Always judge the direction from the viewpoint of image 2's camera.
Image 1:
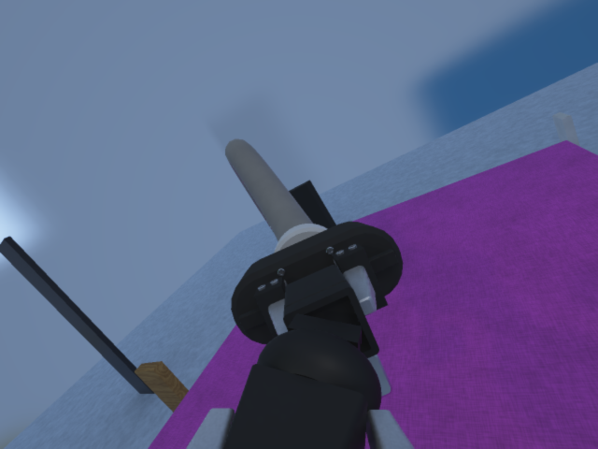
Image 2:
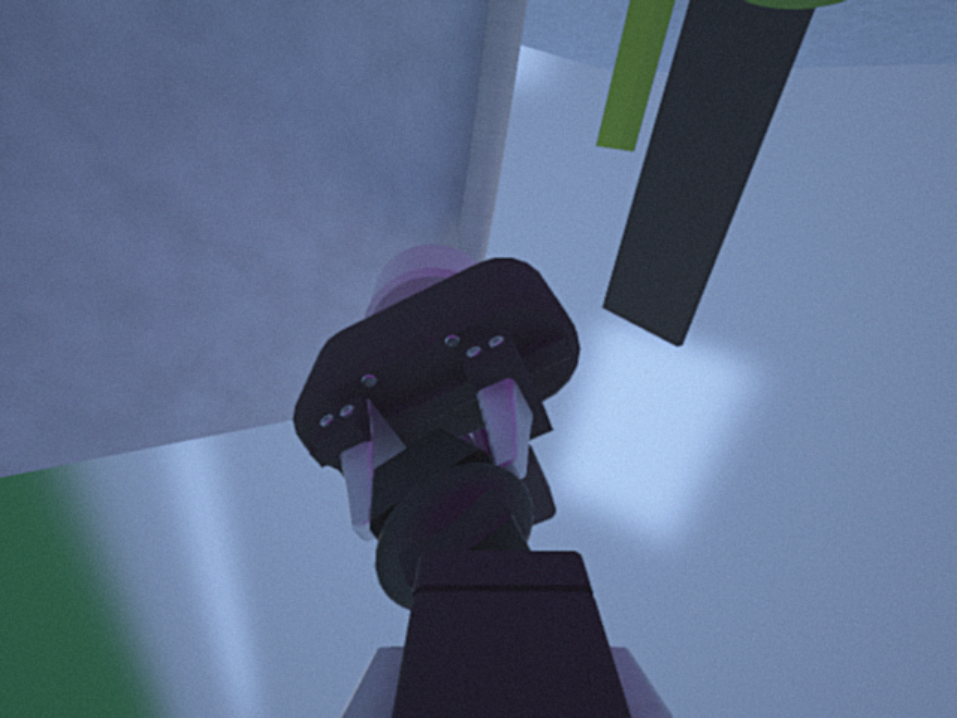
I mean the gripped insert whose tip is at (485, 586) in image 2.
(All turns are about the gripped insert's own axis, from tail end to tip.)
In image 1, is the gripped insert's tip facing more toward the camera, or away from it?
away
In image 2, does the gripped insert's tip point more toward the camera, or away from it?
toward
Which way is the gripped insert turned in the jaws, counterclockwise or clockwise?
clockwise
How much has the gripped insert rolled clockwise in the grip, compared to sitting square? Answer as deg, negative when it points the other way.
3
